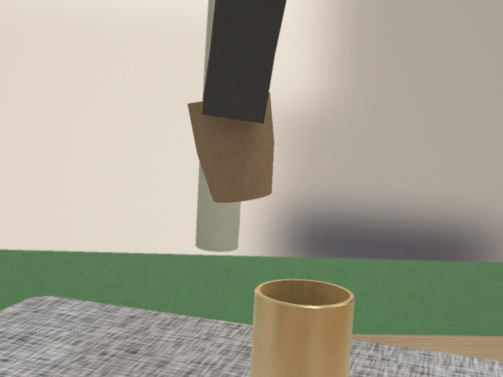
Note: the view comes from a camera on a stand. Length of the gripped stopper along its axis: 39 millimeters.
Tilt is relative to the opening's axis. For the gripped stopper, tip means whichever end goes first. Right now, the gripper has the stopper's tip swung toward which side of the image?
Right

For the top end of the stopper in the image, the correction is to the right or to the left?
right

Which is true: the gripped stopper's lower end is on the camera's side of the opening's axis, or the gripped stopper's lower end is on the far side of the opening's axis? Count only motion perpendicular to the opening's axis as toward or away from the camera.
Far side

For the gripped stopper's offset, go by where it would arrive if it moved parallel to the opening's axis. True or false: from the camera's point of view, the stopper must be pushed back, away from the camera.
False

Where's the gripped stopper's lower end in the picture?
(242, 196)

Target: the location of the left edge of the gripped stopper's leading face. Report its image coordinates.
(213, 200)

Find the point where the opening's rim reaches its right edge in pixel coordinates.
(349, 294)

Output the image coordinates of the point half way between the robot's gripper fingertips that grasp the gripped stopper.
(229, 116)

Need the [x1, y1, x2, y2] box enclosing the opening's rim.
[259, 280, 349, 305]

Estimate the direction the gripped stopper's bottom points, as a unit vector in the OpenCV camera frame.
[0.13, 0.98, 0.15]

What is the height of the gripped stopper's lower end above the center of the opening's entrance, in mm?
27
